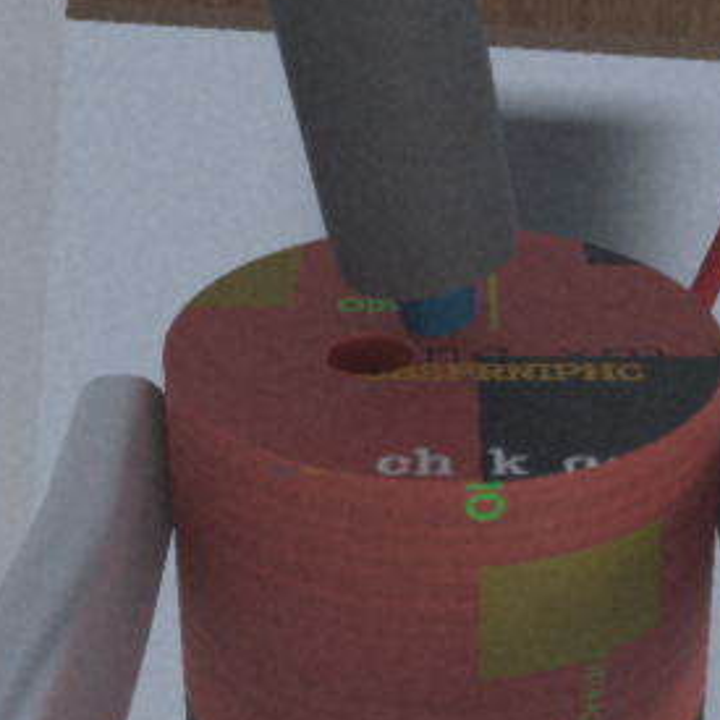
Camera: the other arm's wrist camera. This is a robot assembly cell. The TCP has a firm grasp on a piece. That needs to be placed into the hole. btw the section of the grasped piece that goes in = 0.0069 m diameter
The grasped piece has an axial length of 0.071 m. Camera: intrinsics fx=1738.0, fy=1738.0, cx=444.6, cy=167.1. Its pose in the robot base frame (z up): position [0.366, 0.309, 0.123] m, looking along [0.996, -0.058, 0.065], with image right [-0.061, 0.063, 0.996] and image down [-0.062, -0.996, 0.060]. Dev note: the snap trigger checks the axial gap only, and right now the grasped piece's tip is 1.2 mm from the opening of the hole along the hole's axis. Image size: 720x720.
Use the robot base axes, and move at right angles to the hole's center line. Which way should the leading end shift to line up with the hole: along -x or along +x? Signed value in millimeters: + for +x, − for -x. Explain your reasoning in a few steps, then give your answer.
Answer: Move right ≈ -5.8 mm, along [-0.04, 0.07, 1.00]
Move to the far side ≈ -4.5 mm, along [0.95, 0.30, 0.01]
x: -5.8 × -0.04 + -4.5 × 0.95 = -4.0 mm
So: -4.0
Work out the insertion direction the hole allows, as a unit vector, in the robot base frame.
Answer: [0.30, -0.95, 0.08]
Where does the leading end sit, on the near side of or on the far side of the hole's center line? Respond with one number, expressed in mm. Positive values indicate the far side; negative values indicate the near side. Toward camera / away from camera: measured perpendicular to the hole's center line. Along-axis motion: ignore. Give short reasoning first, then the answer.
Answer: Leading end at [440, 313], hole at [370, 352]
Gap along the axis ≈ 1.2 mm
Pushed straight in, it lands at [440, 327]
Its miss has a component of 24.6 px to the far side
Scale that way ≈ 5.44 px/mm
Offset = 24.6 / 5.44 = 4.5 mm
So: 4.5
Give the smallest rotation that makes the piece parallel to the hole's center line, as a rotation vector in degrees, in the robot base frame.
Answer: [10, 3, -7]
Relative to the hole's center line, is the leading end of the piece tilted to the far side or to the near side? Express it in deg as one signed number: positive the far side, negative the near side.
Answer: 7
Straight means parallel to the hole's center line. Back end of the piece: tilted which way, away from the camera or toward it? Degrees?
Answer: Toward the camera, 7°
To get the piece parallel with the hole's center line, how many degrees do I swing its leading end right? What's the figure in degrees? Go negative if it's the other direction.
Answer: -10
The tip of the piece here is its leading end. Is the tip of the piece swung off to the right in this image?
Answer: Yes.
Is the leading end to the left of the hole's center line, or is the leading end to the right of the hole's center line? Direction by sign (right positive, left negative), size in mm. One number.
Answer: 5.8
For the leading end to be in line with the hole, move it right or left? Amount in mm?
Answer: 5.8 mm left
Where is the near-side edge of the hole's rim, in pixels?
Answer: [370, 373]
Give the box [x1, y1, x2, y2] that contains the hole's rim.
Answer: [327, 332, 414, 372]
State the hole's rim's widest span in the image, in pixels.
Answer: 87
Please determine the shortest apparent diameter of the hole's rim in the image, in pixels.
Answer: 40
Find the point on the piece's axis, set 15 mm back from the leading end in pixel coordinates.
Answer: [407, 159]
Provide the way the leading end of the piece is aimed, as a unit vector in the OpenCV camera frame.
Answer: [0.17, 0.87, 0.47]
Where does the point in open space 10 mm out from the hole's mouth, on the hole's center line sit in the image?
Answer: [369, 240]
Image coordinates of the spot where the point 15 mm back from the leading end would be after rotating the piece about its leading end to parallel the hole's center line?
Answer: [440, 147]
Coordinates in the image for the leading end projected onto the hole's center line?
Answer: [370, 339]
